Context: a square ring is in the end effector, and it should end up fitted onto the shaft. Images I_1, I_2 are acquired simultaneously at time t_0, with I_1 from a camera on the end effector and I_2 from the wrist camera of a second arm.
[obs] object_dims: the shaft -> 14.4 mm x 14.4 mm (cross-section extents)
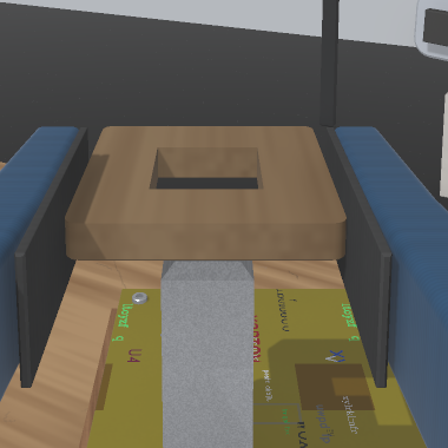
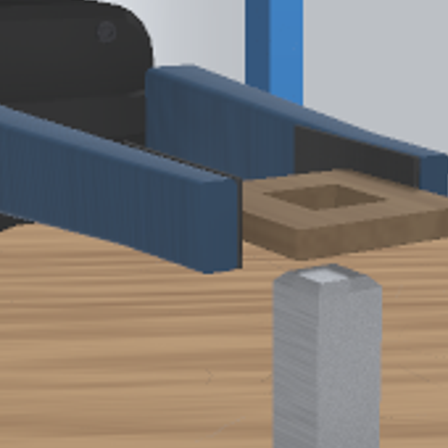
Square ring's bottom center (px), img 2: (324, 226)
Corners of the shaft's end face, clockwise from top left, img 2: (288, 270), (334, 263), (367, 275), (321, 283)

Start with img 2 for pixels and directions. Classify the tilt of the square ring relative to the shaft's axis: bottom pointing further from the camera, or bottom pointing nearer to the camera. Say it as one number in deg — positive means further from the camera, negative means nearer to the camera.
0

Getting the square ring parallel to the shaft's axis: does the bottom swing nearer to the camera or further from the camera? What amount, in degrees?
0 degrees
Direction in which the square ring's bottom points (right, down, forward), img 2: [-0.04, 0.95, 0.31]
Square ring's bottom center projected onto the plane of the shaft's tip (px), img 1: (207, 248)
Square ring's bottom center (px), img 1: (206, 199)

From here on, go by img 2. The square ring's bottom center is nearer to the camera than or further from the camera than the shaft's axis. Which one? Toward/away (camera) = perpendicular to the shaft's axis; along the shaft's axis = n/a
Further

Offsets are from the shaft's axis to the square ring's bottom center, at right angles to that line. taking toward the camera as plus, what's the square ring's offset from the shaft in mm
-1 mm
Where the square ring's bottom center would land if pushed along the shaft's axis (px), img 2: (324, 271)
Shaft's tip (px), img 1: (207, 245)

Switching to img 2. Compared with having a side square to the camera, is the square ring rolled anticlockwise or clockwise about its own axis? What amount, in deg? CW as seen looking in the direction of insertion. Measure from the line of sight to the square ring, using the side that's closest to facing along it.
36 degrees anticlockwise

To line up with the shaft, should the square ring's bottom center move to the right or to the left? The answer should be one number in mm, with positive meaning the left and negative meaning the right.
-1
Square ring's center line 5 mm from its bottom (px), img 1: (206, 169)
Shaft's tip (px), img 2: (327, 272)
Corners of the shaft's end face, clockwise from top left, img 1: (177, 229), (238, 229), (240, 261), (174, 261)
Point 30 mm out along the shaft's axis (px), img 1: (207, 66)
